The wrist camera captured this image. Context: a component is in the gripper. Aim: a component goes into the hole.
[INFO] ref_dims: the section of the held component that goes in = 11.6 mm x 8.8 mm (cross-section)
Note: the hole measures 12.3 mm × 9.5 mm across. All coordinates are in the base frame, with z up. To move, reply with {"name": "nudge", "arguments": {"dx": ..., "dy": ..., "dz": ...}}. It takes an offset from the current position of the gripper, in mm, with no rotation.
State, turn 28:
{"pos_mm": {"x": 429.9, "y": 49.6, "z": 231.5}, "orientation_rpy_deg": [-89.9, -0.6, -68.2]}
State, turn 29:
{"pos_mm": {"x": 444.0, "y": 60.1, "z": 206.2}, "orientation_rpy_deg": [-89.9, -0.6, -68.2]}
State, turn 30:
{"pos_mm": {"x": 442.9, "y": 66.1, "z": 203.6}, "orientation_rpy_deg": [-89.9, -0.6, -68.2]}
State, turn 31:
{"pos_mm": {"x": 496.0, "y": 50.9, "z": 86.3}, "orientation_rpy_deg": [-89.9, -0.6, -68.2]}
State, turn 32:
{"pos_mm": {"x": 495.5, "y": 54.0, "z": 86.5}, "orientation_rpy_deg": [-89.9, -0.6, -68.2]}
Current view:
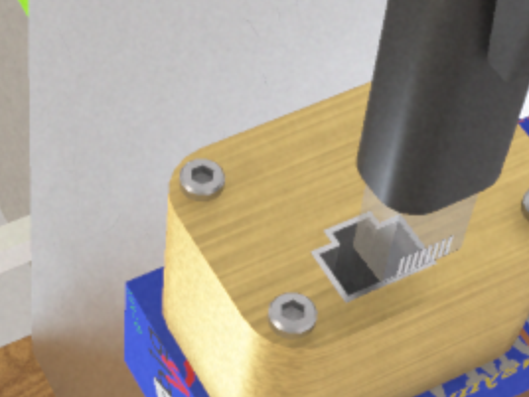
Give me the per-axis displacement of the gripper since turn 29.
{"x": 51.5, "y": -6.1, "z": -119.7}
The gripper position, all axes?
{"x": 495.5, "y": 54.0, "z": 86.5}
